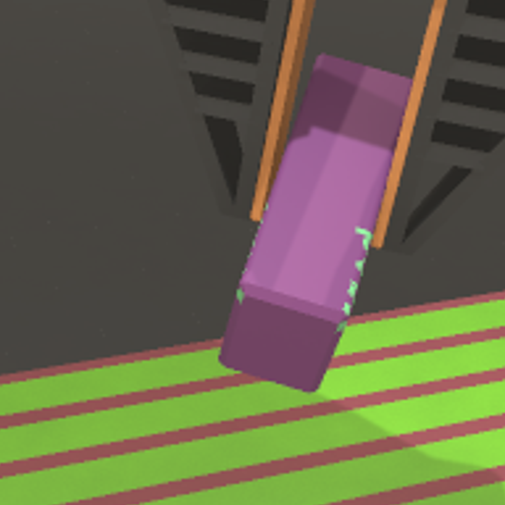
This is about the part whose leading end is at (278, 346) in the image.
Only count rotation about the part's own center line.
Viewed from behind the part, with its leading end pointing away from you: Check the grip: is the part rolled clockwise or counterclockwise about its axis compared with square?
Counterclockwise
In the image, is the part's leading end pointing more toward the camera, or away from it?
Toward
